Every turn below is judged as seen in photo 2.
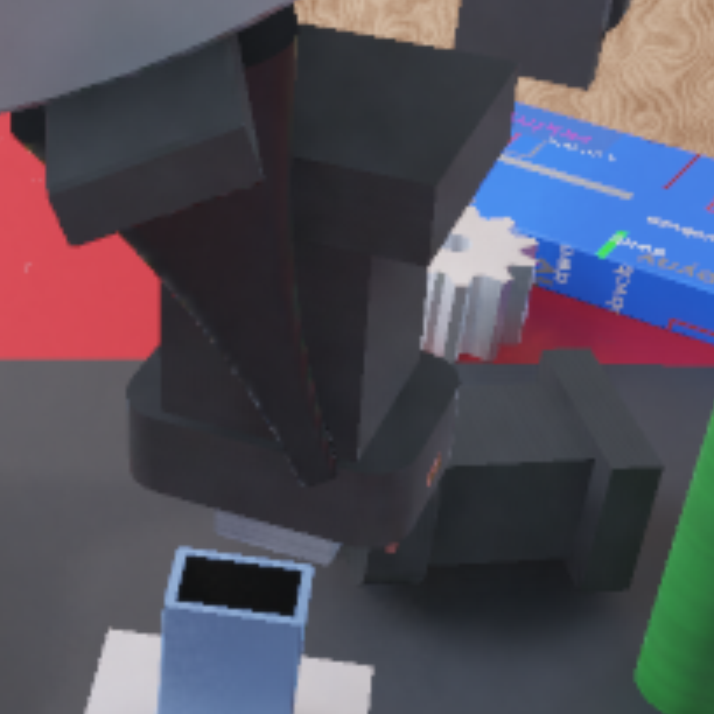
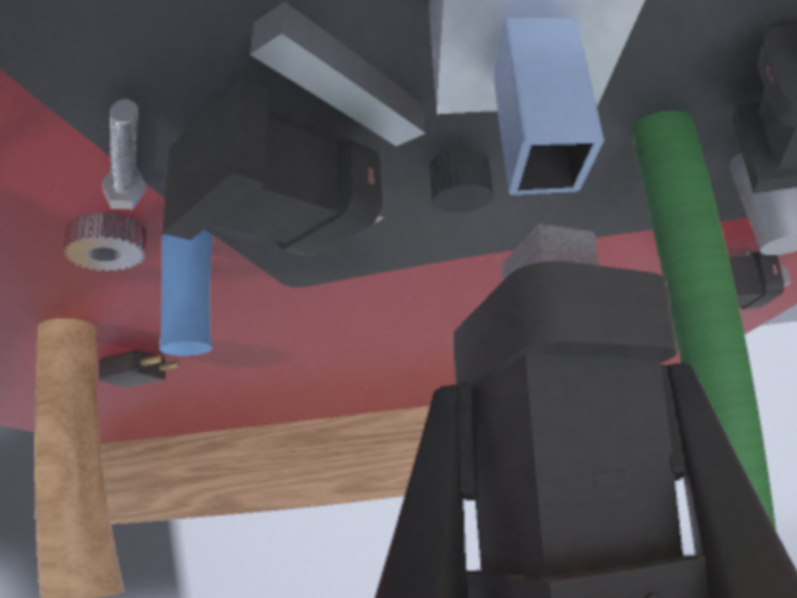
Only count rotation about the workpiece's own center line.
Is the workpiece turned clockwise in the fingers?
yes
